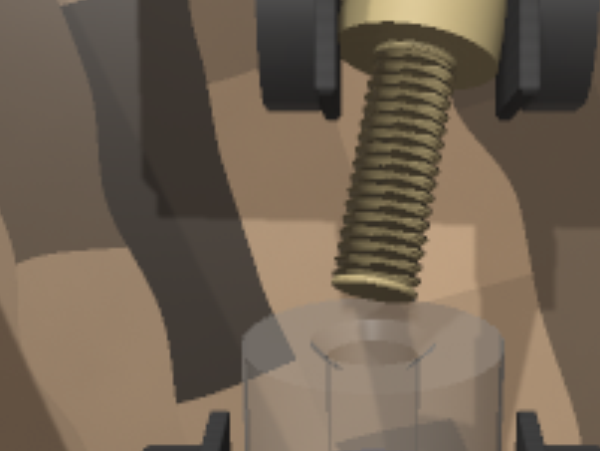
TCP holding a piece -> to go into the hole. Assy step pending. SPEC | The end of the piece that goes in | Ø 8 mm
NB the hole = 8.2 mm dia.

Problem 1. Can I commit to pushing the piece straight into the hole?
Not yet. Swing the piece's tail end 9.9° left and 30.7° toward the camera, pivoting on its leading end. Then push it straight in.

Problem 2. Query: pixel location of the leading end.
[373, 292]

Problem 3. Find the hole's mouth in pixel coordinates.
[373, 341]

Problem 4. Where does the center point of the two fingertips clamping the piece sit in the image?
[422, 107]

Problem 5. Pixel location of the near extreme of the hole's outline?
[373, 358]

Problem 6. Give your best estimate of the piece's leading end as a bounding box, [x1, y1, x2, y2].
[330, 280, 416, 303]

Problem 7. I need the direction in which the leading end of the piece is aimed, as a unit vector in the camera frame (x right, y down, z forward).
[-0.17, 0.96, -0.21]

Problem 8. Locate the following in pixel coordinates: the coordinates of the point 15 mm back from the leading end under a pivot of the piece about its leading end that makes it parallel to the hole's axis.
[373, 123]

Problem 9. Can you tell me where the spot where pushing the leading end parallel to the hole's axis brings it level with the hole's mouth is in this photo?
[373, 341]
